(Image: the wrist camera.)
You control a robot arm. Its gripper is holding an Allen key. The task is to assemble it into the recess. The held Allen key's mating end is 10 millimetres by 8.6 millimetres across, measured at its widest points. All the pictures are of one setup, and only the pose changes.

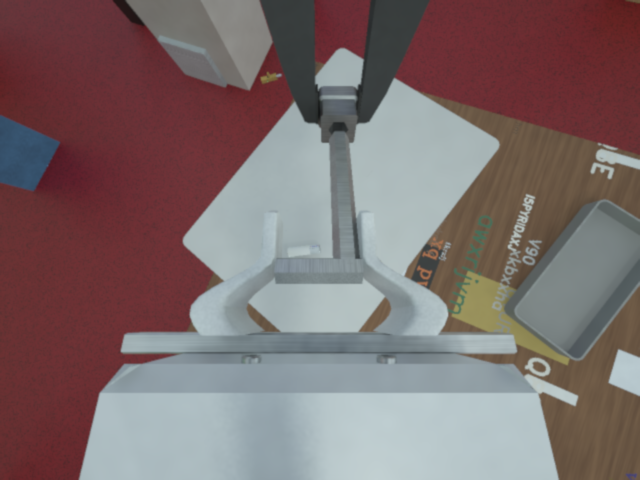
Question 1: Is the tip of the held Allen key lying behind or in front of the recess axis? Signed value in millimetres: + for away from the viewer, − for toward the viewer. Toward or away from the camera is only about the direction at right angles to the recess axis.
0.0

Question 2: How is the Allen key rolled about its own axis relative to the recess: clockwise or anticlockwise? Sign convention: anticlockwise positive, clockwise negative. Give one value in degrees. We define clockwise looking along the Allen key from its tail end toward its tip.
0

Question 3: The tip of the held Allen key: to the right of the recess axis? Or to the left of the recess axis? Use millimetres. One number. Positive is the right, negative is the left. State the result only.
0.0
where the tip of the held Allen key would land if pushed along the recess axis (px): (338, 129)
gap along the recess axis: 6.8 mm

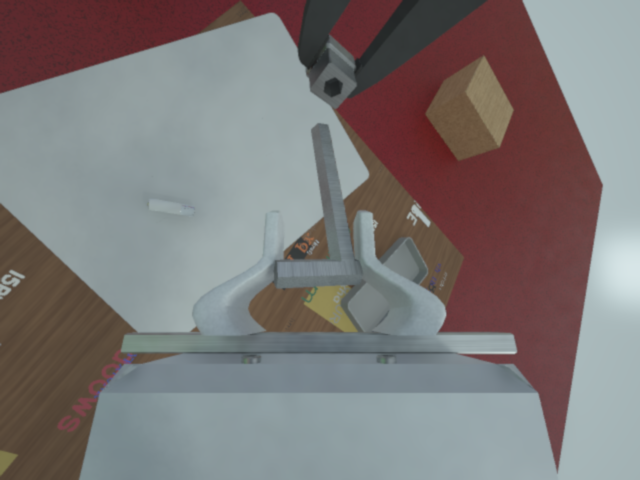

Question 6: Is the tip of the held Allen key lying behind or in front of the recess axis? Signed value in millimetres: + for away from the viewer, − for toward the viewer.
6.6

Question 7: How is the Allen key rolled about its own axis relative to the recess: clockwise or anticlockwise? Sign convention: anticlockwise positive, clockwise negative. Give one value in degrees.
21

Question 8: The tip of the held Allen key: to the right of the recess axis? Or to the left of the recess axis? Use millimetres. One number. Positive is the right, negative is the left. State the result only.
-8.6
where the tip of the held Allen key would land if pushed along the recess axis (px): (317, 102)
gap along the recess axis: 21.1 mm
